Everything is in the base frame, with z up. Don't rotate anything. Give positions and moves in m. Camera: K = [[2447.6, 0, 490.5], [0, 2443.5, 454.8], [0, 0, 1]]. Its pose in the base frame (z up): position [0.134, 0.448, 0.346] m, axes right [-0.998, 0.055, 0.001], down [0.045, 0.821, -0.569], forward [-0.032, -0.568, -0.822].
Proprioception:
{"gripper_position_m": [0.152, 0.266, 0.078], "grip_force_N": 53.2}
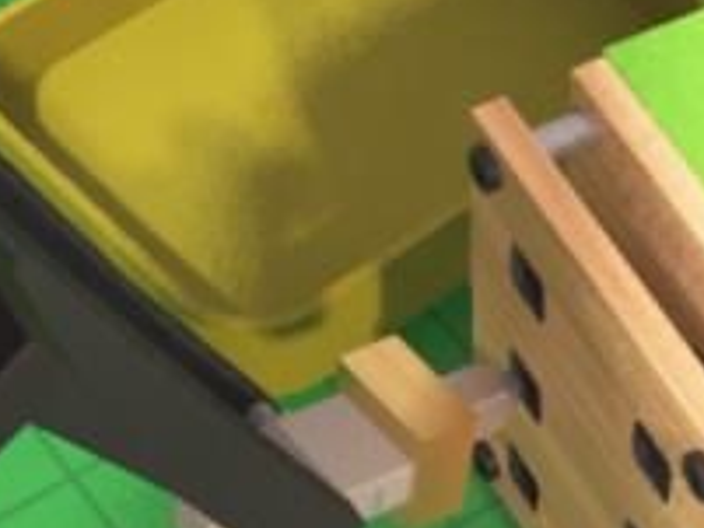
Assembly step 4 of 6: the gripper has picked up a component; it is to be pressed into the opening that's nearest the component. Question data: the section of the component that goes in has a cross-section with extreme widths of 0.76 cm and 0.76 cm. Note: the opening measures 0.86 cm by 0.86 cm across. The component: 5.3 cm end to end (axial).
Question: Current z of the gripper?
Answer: 0.078 m
